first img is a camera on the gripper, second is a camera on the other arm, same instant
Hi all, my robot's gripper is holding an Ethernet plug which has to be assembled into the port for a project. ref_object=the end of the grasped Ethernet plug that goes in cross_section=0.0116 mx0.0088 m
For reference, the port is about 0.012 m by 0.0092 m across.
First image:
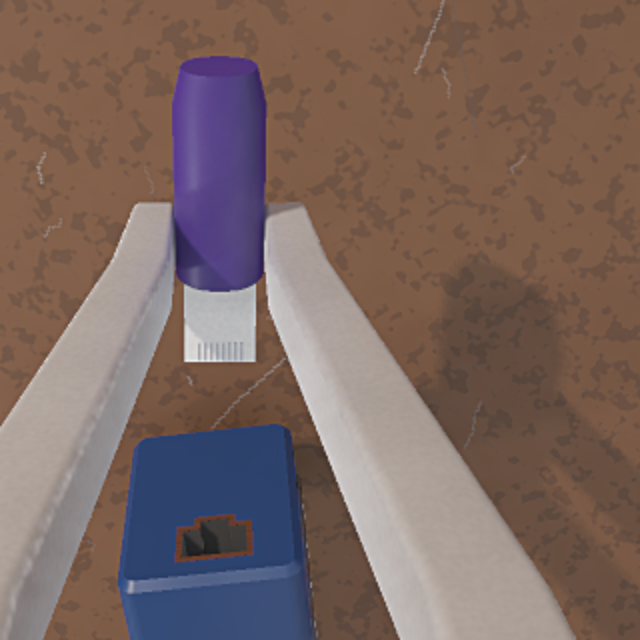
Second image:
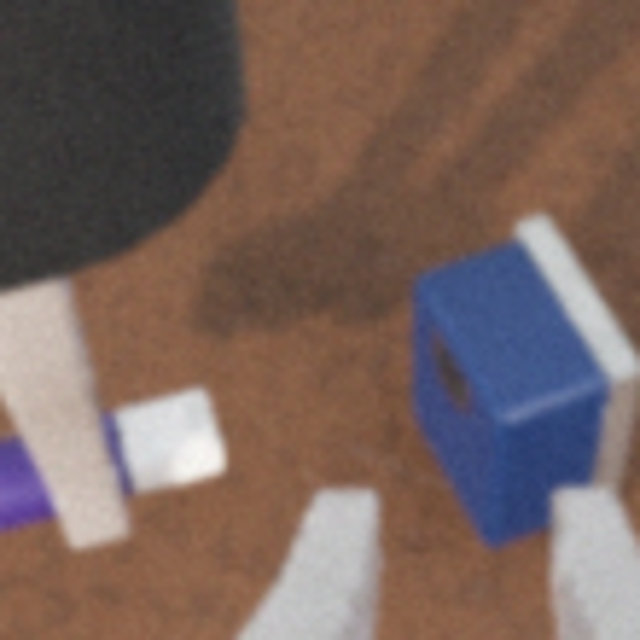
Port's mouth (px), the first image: (214, 540)
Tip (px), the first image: (220, 352)
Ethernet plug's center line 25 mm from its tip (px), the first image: (219, 218)
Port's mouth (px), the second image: (450, 372)
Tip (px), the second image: (213, 429)
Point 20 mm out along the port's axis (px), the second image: (339, 414)
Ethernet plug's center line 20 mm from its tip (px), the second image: (95, 460)
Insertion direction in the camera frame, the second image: [0.90, -0.36, 0.25]
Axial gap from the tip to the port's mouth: 40 mm
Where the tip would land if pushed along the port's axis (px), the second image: (434, 345)
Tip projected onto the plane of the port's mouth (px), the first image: (248, 535)
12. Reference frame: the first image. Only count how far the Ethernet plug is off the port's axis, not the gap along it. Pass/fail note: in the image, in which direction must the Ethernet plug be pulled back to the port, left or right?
Left
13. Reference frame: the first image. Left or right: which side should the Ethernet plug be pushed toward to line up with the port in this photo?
left
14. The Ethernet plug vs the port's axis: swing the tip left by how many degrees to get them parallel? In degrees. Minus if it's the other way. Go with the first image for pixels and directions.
-7
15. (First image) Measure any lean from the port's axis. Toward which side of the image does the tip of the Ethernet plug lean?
Left
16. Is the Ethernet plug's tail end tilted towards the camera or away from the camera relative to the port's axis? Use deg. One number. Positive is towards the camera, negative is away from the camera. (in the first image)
1
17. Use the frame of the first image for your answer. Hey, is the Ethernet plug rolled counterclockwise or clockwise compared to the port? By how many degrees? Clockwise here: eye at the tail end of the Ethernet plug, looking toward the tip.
0°
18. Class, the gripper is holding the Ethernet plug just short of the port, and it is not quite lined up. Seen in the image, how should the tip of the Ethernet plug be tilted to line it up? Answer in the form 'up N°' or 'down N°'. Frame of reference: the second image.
up 6°
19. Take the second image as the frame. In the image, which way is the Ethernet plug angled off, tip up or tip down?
Tip down
